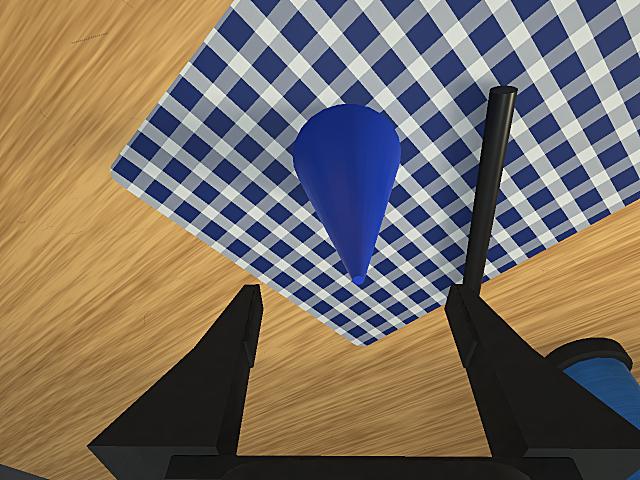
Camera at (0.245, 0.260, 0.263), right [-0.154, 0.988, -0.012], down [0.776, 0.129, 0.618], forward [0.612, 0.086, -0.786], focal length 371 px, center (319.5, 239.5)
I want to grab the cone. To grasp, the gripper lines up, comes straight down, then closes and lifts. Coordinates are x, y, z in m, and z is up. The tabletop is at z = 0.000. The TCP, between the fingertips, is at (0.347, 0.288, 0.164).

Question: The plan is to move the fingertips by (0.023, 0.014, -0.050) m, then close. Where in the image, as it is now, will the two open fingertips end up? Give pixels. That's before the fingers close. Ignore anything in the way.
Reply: (298, 260) and (432, 259)

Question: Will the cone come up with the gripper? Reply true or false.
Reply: true

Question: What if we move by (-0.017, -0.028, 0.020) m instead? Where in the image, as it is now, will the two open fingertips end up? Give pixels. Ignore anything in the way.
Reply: (166, 295) and (397, 294)

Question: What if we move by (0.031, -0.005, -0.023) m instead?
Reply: (254, 305) and (401, 305)

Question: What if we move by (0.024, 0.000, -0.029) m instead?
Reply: (267, 285) and (413, 284)

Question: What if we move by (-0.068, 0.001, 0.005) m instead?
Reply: (276, 134) and (550, 131)
